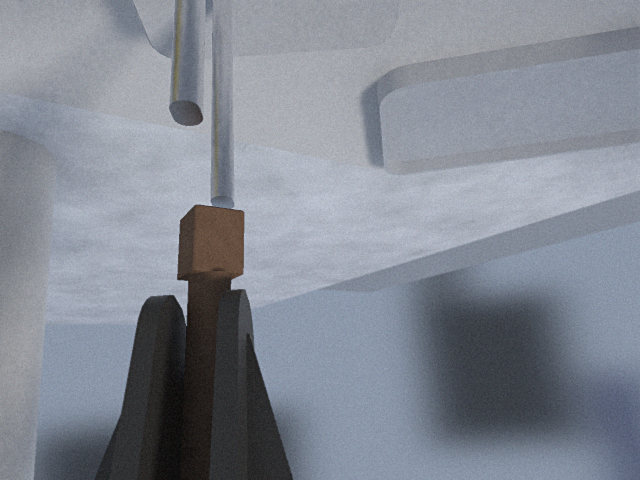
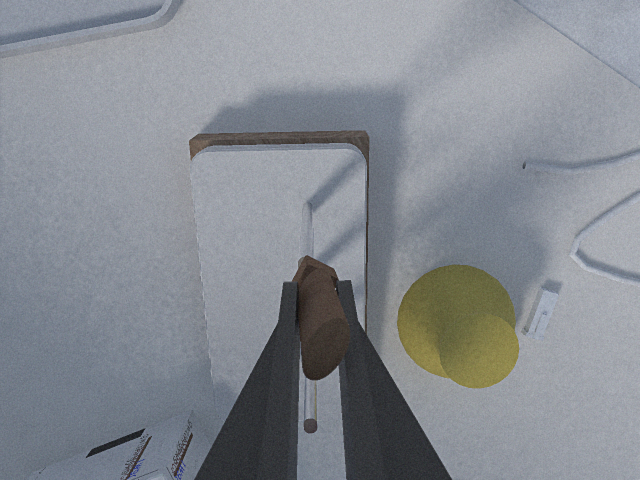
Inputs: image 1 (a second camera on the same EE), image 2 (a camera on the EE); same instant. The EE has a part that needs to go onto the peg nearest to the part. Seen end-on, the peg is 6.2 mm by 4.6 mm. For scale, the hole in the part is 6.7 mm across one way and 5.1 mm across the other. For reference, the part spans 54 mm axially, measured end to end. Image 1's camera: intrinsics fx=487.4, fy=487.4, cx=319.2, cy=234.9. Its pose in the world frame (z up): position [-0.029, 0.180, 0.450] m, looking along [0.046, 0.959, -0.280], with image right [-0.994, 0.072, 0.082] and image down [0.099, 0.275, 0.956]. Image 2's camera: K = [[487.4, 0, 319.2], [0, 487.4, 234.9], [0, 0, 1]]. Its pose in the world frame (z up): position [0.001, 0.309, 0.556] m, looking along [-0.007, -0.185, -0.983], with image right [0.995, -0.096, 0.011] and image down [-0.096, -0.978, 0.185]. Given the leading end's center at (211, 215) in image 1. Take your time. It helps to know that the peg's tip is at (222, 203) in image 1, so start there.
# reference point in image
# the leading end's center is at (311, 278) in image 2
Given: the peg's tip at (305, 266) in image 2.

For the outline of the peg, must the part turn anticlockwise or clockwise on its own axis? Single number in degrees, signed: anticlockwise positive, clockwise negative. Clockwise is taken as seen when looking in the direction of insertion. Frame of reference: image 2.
30

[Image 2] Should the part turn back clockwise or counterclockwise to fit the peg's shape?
counterclockwise

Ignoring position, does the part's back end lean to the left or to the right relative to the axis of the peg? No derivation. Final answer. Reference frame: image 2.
right

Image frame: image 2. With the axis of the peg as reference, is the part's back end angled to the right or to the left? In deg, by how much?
right, 3 deg

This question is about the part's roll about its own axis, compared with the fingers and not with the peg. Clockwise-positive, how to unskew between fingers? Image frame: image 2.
-29°

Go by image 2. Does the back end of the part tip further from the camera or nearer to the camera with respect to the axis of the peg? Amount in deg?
nearer, 9 deg

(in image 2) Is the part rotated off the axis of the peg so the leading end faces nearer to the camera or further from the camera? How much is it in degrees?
further, 9 deg

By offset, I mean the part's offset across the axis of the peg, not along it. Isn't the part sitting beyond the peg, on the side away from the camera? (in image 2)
Yes

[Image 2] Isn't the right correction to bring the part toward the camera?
Yes

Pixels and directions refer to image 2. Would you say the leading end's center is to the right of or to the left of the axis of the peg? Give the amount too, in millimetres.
right, 1.9 mm

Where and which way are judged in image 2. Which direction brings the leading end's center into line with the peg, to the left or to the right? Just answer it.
left
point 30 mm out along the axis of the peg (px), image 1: (222, 348)
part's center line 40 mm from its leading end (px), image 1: (204, 429)
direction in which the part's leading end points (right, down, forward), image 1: [-0.03, -0.97, 0.26]
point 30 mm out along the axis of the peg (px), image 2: (304, 312)
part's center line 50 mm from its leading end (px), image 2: (324, 342)
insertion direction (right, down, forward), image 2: [-0.01, -0.32, 0.95]
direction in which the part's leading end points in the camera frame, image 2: [-0.07, -0.16, 0.98]
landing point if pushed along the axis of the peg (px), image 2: (311, 273)
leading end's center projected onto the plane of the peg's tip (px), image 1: (211, 198)
